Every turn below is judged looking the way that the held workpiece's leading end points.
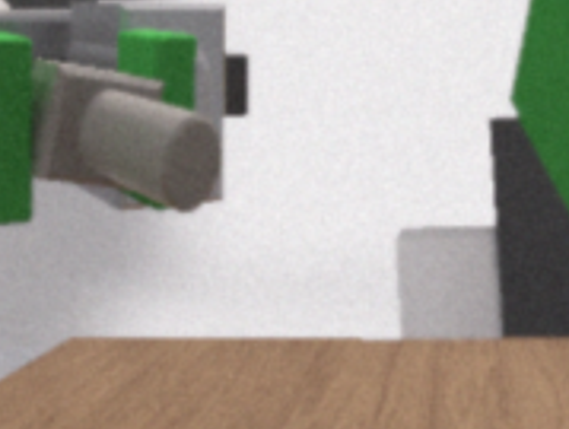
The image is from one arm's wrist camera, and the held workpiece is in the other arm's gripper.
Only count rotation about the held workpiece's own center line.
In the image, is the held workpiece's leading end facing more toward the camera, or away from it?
Toward

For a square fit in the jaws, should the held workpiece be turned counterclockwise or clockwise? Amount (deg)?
Clockwise, 11°
